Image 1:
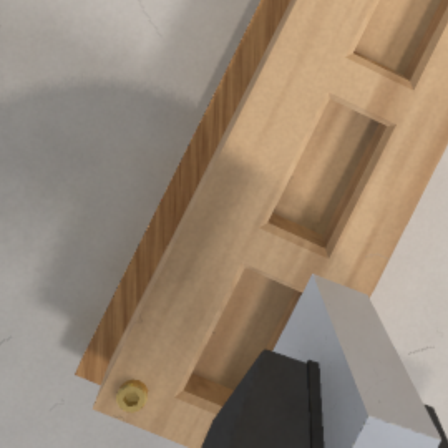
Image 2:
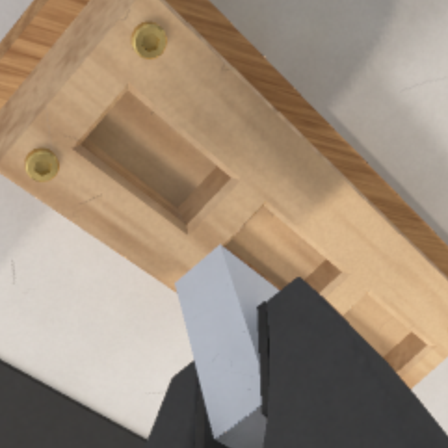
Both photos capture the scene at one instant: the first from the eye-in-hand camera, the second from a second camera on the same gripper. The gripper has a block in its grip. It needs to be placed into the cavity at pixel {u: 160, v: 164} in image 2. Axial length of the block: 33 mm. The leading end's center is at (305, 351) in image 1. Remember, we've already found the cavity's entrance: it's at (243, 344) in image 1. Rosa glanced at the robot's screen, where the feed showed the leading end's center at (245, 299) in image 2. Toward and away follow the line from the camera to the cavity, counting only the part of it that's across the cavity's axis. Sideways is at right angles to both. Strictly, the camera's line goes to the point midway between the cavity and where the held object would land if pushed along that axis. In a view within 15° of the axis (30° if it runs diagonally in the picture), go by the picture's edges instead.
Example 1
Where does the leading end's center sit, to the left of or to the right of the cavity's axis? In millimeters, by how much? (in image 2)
right, 1.2 mm
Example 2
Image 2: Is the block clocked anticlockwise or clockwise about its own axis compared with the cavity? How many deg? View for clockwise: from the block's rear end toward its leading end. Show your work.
Across its leading end, its midline runs from (223, 316) to (267, 281)
Matched to the cavity, that would run from (223, 317) to (267, 280)
So it's rolled about 0°
Answer: 0°
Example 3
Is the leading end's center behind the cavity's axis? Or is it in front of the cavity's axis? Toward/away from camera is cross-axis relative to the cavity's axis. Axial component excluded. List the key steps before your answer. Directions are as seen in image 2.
Image 2: leading end at (245, 299), cavity at (160, 164)
Image 1: leading end at (305, 351), cavity at (243, 344)
Let g be the gap along the axis, d the offset away from image 2's camera, and s the offset to the right in image 2
s ≈ 1.2 mm
In image 2 it looks 25.6 mm out along the axis: 0.49 g + 0.87 d - 0.01 s = 25.6
In image 1 it looks 1.0 mm out along the axis: 0.48 g - 0.64 d - 0.6 s = 1.0
Solving: g = 24.5 mm, d = 15.7 mm
Answer: behind
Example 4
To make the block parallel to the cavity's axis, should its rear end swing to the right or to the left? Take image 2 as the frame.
right
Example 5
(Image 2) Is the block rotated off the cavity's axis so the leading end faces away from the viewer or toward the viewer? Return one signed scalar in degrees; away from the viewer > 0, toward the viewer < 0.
-3
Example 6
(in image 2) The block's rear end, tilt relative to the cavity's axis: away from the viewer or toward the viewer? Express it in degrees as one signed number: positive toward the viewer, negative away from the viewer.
-3
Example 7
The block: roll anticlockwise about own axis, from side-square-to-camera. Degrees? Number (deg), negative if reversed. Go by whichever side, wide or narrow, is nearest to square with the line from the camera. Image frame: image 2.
27
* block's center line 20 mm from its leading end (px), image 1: (333, 441)
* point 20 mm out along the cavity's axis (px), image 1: (239, 410)
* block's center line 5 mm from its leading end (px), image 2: (251, 319)
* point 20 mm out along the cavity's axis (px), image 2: (192, 220)
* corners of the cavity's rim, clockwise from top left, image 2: (129, 92), (233, 180), (188, 228), (81, 147)
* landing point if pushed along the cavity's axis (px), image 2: (203, 226)
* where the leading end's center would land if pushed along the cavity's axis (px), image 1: (298, 281)
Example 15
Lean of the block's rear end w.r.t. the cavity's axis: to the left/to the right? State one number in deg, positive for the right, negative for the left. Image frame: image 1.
7
